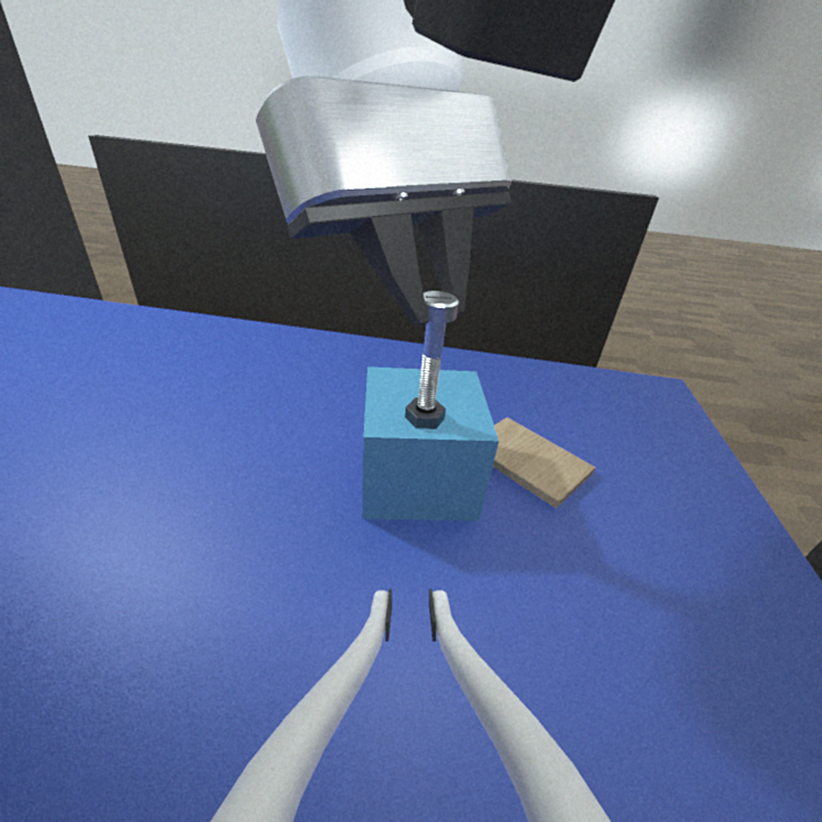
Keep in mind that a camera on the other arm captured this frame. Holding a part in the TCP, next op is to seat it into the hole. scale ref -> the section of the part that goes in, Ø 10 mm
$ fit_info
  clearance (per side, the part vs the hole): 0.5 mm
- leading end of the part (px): [426, 405]
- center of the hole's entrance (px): [426, 407]
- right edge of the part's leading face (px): [434, 406]
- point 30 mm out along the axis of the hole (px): [431, 360]
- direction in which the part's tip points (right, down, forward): [-0.08, 0.80, 0.59]
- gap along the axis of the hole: 1.5 mm
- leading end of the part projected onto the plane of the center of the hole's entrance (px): [426, 407]
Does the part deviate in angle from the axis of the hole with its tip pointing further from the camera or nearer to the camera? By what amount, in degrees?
0°
